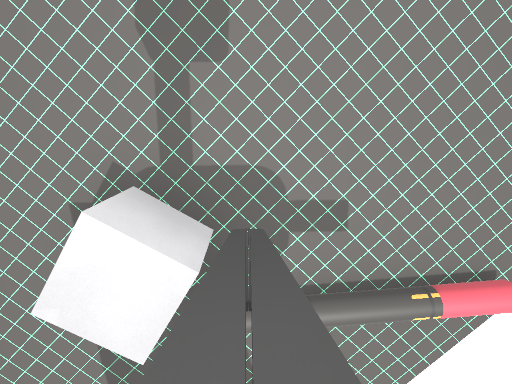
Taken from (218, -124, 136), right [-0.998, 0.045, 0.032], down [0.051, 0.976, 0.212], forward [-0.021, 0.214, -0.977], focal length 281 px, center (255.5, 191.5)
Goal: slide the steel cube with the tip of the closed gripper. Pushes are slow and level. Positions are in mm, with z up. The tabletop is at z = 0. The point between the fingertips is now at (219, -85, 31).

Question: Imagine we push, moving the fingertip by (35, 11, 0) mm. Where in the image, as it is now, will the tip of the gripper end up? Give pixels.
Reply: (161, 263)

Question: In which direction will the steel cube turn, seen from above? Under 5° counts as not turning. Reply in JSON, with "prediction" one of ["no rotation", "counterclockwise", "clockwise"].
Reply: {"prediction": "clockwise"}

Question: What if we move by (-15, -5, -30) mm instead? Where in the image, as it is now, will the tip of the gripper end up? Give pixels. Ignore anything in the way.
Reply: (276, 199)
